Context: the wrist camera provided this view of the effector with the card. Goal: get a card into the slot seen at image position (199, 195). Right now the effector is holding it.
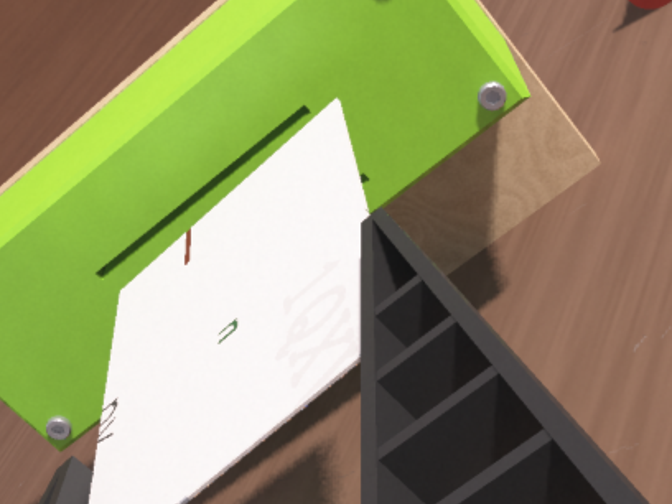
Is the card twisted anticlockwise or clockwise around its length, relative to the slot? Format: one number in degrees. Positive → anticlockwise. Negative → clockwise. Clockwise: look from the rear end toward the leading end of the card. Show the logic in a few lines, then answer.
Across its leading end, its midline runs from (127, 287) to (332, 104)
Matched to the slot, that would run from (123, 283) to (336, 109)
So it's rolled about 2° anticlockwise
So: 2
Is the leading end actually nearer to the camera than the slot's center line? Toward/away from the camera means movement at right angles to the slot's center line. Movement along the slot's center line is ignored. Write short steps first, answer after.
Leading end at (226, 198), slot at (199, 195)
Gap along the axis ≈ 18.2 mm
Pushed straight in, it lands at (231, 161)
Its miss has a component of 38.5 px nearer to the camera
Scale that way ≈ 4.81 px/mm
Offset = 38.5 / 4.81 = 8.0 mm
So: yes
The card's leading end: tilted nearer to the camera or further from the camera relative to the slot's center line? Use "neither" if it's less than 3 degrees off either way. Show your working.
Leading end at (226, 198)
50 mm back along its center line: (228, 327)
If it were straight, that would be at (210, 333)
The difference has a component of 7.7 px nearer to the camera
At about 5.95 px/mm, that's 7.7 / 5.95 = 1.3 mm
Its rear end leans asin(1.3 / 50) = 1° that way, so its leading end points further from the camera
So: neither
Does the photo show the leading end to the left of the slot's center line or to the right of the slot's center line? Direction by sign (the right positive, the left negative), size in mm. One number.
5.1
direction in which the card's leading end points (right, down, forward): [-0.09, -0.49, 0.87]
